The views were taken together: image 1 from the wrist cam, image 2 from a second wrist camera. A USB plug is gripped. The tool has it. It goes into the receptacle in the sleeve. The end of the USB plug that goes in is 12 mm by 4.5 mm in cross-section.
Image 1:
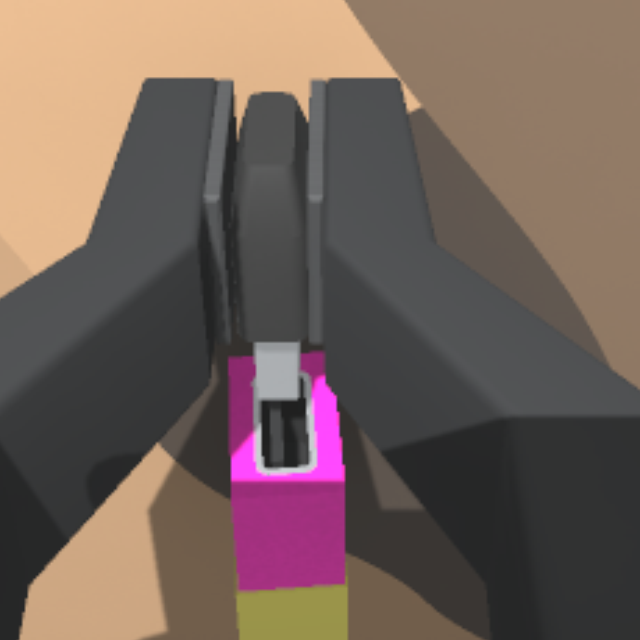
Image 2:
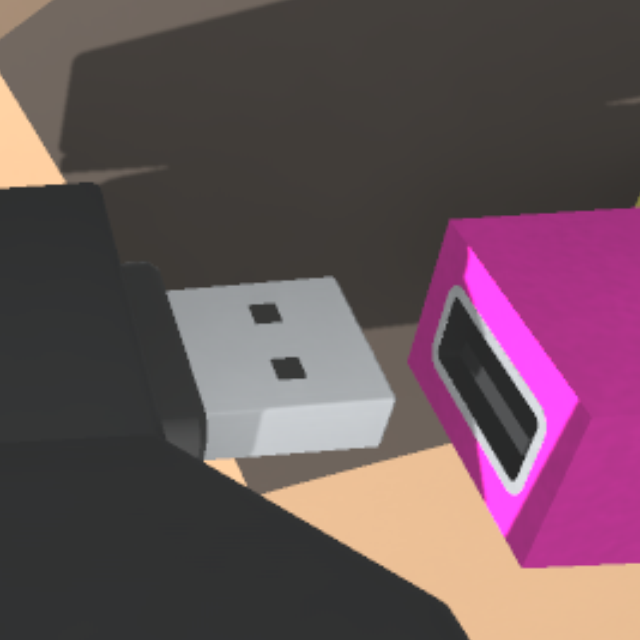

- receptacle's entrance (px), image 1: (284, 420)
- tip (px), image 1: (280, 356)
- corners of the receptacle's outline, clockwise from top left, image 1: (258, 378), (303, 375), (310, 466), (262, 469)
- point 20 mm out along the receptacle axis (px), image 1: (279, 295)
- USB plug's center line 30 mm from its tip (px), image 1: (271, 154)
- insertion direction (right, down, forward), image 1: [0.00, 0.80, 0.60]
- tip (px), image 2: (357, 358)
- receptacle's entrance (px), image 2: (483, 385)
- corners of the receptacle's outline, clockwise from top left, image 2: (455, 293), (541, 422), (514, 486), (436, 354)
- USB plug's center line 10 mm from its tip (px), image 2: (205, 370)
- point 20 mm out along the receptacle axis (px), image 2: (163, 403)
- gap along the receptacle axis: 7 mm
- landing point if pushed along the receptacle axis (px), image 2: (461, 352)
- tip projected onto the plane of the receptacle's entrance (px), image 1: (281, 396)

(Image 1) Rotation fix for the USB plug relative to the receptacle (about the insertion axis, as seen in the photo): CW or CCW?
CCW

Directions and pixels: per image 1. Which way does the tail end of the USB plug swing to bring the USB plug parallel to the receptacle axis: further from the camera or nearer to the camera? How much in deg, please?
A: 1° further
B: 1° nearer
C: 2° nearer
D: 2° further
D

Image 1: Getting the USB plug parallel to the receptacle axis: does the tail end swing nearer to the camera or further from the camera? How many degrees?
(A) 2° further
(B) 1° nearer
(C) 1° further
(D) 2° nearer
A

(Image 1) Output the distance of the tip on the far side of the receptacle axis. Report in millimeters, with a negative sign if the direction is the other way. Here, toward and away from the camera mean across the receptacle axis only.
+4

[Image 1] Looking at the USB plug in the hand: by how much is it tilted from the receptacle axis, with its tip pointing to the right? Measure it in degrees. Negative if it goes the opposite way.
0

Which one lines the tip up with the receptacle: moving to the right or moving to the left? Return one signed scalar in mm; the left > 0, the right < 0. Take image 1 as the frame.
0

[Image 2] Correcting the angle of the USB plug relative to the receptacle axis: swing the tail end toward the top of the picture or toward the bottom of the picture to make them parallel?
up

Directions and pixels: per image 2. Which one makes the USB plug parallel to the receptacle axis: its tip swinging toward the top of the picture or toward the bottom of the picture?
down
